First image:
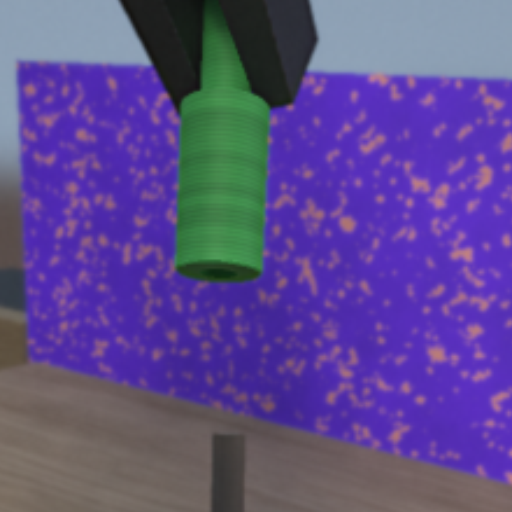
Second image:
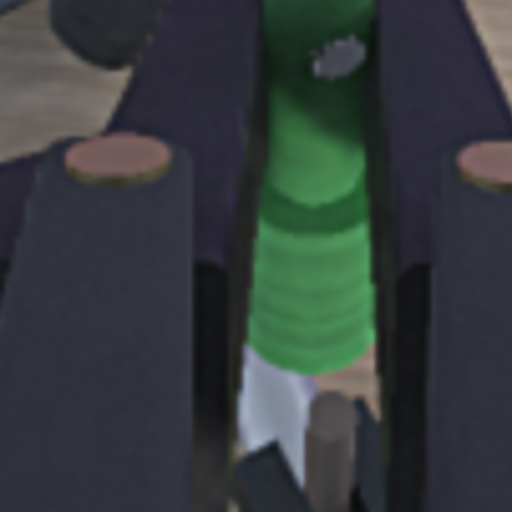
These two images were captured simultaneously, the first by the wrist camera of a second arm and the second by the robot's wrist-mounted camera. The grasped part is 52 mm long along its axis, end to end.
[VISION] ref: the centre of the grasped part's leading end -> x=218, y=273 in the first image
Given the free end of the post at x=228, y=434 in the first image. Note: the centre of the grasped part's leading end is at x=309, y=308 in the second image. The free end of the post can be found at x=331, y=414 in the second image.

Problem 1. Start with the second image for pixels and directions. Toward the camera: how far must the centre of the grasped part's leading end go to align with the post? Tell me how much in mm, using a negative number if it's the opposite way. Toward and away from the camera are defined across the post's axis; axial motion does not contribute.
0.0
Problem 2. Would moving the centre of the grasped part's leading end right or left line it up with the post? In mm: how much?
right, 2.3 mm
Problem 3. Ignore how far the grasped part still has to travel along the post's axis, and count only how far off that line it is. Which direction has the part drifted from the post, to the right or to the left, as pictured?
It has drifted to the left.
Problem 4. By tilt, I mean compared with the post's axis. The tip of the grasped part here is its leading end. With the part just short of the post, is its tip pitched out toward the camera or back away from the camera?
Out toward the camera
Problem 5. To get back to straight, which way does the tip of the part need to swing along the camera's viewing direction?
Away from the camera
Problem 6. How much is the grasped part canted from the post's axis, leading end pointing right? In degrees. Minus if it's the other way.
-0.2
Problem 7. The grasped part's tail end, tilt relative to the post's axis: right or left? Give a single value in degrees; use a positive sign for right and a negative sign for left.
+0.2
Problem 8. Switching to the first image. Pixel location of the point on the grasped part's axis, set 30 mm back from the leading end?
x=228, y=51
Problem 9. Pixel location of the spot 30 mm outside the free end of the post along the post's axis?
x=233, y=220
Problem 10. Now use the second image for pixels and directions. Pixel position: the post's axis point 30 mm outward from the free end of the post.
x=338, y=271
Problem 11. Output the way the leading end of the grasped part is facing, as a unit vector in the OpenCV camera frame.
[-0.04, 0.66, 0.75]
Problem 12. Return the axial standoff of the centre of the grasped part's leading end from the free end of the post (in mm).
23.0 mm
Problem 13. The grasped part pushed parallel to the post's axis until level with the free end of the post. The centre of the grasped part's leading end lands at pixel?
x=307, y=414
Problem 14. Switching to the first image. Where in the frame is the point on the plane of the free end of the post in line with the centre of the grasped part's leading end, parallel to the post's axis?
x=215, y=433
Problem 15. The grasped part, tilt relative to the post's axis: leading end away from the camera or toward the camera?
toward
